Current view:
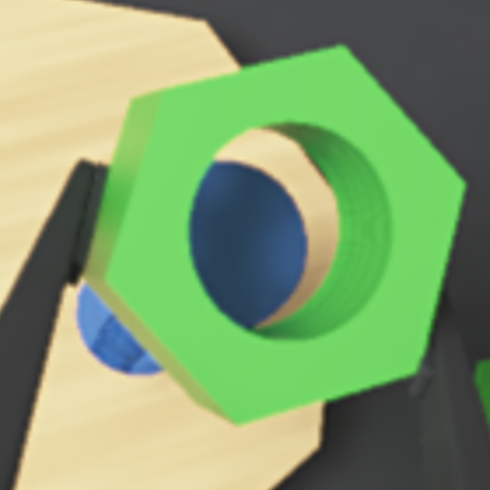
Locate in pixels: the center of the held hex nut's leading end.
(245, 227)

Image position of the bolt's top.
(227, 242)

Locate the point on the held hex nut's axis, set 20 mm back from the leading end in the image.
(291, 230)

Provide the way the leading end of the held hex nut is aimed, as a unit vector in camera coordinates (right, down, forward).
[-0.31, 0.20, 0.93]

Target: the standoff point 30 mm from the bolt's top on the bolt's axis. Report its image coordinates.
(275, 204)

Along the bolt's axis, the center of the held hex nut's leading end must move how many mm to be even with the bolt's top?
Can't tell exactly when looking along the axis: probably 8 to 32 mm. A look from the side would help.

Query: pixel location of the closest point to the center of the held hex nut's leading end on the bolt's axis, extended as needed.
(252, 222)

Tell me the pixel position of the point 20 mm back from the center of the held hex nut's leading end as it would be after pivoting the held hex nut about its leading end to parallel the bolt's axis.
(280, 200)

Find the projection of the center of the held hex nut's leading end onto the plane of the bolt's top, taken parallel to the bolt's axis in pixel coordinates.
(220, 246)

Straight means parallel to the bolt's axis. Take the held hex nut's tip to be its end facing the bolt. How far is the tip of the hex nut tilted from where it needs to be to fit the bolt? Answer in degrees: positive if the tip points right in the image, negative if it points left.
-4°

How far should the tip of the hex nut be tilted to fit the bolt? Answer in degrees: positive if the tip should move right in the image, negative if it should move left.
+4°

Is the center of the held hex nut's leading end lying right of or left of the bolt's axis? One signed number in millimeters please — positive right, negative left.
-0.9

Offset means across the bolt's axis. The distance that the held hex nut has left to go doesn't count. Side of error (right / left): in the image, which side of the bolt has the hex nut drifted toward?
Left

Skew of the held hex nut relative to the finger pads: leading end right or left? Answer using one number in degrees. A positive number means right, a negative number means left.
-6

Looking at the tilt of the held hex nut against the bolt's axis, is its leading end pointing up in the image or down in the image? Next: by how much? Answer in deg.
Up, 10°

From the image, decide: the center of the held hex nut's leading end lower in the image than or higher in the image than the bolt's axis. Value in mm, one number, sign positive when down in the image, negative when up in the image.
0.6

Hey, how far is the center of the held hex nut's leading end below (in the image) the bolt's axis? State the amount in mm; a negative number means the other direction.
0.6
